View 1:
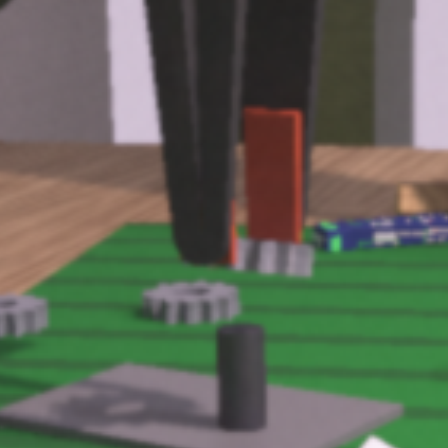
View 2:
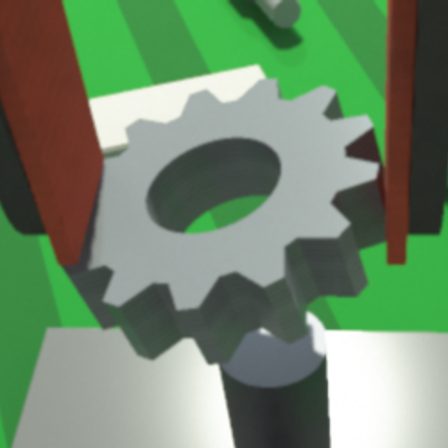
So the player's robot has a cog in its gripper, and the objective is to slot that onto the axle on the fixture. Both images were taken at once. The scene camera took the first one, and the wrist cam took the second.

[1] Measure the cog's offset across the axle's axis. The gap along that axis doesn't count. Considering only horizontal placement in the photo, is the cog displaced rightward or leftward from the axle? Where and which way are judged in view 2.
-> It's displaced leftward.
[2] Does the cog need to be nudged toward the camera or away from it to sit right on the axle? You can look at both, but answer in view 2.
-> Toward it
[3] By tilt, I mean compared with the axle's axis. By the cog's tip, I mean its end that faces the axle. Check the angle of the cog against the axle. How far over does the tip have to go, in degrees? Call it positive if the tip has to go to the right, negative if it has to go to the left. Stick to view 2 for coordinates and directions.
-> -12.7°
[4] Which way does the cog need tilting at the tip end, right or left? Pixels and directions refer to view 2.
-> Left
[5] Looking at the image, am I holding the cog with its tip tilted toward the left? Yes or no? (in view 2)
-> No
